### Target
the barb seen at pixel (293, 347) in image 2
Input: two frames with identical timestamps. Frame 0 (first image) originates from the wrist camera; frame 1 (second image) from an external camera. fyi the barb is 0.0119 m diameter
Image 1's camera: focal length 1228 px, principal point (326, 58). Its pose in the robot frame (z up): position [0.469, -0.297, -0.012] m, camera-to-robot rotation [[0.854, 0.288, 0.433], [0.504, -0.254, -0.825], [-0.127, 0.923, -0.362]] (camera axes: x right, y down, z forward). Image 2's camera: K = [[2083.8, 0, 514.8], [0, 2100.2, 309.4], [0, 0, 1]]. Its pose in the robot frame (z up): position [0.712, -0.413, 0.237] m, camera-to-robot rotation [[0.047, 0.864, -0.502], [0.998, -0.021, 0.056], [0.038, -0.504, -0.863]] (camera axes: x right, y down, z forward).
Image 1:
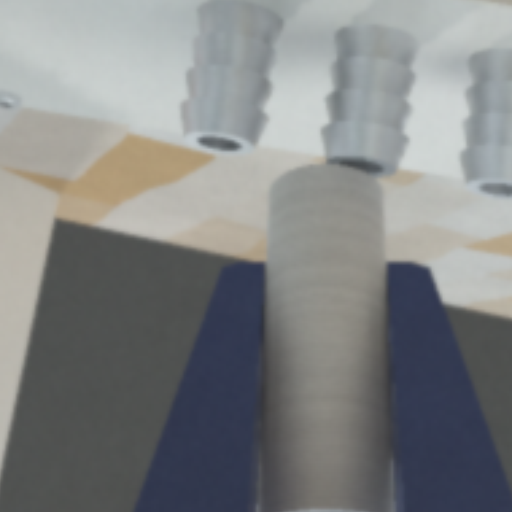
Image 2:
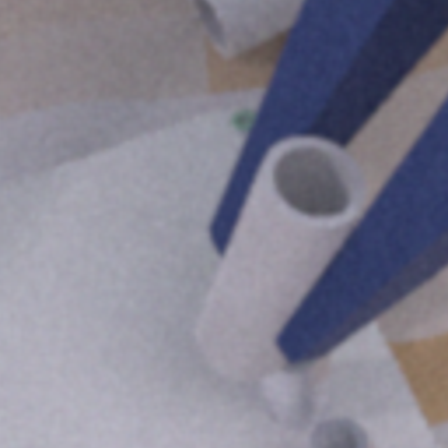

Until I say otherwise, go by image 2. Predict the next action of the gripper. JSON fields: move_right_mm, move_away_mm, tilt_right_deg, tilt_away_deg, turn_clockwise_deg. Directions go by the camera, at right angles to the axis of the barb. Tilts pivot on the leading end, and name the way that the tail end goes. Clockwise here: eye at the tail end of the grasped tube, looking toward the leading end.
{"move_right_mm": 7.7, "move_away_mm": -1.5, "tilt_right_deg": -17, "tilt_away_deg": 0, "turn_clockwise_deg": 0}
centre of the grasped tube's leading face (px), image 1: (326, 193)
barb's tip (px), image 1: (361, 166)
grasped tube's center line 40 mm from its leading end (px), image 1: (326, 491)
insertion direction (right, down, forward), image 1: [0.13, -0.92, 0.36]
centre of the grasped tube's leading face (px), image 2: (243, 339)
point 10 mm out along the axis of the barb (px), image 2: (289, 316)
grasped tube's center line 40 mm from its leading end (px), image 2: (306, 198)
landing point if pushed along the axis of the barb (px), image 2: (244, 346)
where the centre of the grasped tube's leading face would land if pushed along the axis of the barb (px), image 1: (328, 176)
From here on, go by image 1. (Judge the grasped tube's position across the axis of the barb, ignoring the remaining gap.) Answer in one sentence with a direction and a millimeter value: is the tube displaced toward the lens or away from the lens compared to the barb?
It is displaced 6.5 mm away from the lens.
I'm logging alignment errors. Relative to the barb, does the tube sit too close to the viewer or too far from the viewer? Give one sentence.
It sits too far from the viewer.
